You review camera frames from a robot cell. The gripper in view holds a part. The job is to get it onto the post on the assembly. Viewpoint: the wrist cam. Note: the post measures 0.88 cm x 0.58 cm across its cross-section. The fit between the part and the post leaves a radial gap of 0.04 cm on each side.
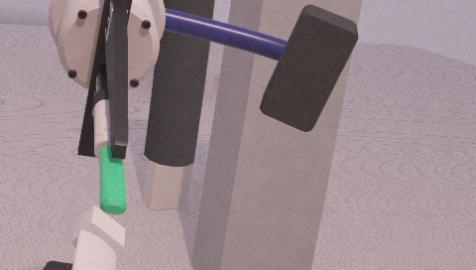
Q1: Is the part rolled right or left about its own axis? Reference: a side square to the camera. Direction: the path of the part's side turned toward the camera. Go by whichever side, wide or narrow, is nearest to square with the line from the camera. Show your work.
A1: Across its leading end, its midline runs from [84, 214] to [116, 238]
Square to the camera, that would run from [79, 223] to [121, 229]
So it's rolled about 34° right
Answer: Right
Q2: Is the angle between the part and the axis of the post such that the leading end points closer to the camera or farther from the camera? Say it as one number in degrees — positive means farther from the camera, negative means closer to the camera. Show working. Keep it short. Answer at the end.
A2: If it were straight, the part would be seen about 36° from end-on
It's seen about 36° from end-on
Its tail end leans 36 - 36 = 0°
Answer: 0
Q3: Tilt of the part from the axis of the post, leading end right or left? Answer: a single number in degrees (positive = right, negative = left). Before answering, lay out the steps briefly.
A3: Leading end at [100, 226]
10 mm back along its center line: [97, 247]
If it were straight, that would be at [100, 247]
The difference has a component of 3.0 px left
At about 3.44 px/mm, that's 3.0 / 3.44 = 0.9 mm
Its tail end leans asin(0.9 / 10) = 5° that way, so its leading end points right
Answer: 5
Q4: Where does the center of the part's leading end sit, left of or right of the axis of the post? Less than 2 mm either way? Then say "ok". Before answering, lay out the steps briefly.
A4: Leading end at [100, 226], post at [113, 209]
Gap along the axis ≈ 11.2 mm
Pushed straight on, it lands at [99, 205]
Its miss has a component of 13.3 px left
Scale that way ≈ 3.11 px/mm
Offset = 13.3 / 3.11 = 4.3 mm
Answer: Left
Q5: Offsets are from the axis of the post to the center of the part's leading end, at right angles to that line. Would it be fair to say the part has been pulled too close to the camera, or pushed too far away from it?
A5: pulled
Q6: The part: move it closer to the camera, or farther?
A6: Farther
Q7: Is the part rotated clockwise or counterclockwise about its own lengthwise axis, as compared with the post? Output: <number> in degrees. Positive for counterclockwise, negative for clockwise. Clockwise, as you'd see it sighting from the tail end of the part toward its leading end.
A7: -31
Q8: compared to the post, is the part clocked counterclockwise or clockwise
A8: clockwise
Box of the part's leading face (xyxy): [73, 204, 126, 248]
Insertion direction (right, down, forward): [-0.03, -0.33, 0.94]
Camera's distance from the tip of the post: 21.8 cm
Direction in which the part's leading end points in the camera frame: [0.06, -0.32, 0.94]
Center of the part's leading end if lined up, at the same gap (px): [114, 231]
